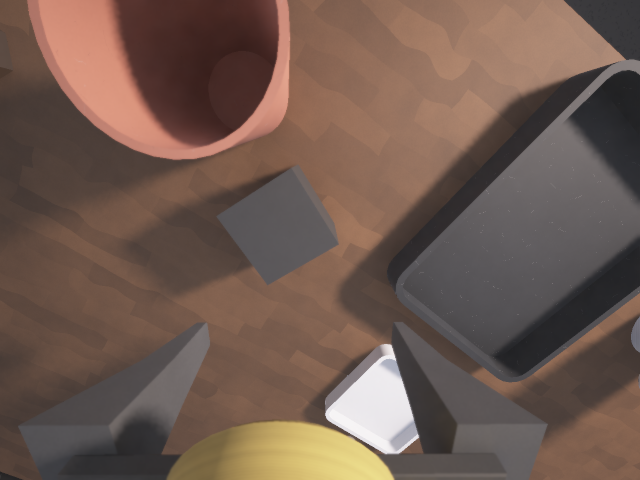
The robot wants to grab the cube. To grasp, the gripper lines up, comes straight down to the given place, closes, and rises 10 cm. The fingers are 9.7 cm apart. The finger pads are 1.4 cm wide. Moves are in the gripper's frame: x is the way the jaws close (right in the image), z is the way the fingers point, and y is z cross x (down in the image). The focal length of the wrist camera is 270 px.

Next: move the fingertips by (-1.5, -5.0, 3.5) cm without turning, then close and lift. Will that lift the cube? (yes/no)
no
